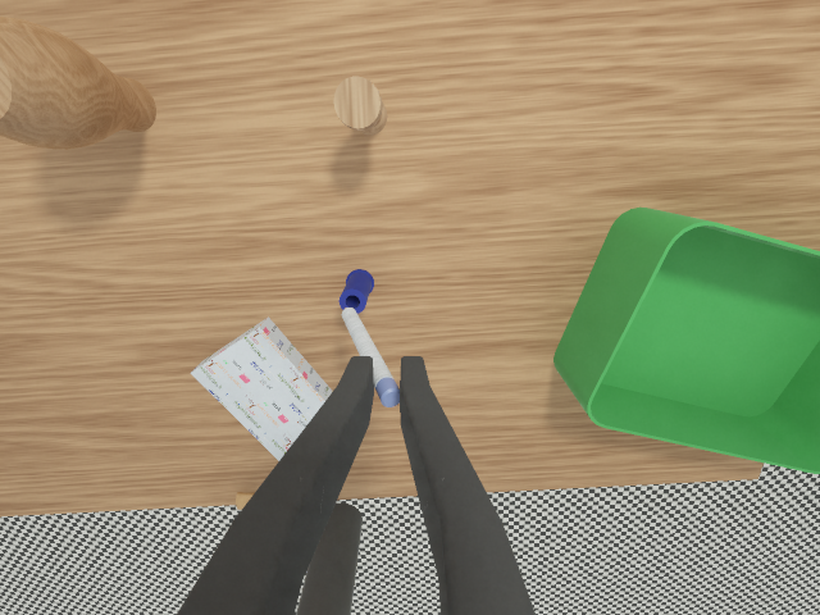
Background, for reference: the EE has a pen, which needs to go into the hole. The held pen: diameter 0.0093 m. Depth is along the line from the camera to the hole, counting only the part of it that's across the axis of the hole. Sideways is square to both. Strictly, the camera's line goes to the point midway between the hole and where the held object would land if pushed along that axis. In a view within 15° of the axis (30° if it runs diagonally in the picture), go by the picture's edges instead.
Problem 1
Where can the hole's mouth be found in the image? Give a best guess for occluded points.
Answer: (352, 301)

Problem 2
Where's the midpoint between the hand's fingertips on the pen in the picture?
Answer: (387, 376)

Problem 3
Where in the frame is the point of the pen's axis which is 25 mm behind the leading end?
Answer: (353, 322)

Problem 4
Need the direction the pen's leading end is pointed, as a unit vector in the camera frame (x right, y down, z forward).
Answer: [-0.33, -0.35, 0.88]

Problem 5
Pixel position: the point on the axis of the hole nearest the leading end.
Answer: (346, 317)

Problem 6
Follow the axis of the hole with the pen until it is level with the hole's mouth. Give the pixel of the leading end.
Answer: (351, 293)

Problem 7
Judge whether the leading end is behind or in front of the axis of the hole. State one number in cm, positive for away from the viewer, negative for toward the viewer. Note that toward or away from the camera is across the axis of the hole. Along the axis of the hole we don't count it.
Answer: -0.63

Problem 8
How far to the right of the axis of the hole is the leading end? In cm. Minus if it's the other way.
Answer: -0.29

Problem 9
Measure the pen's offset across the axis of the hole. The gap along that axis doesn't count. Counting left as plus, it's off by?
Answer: 2.9 mm

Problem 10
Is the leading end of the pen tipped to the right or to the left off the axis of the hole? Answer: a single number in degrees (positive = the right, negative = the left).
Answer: -17

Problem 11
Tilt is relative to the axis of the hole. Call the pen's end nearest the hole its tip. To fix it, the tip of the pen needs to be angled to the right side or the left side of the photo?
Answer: It needs to be angled to the right side.
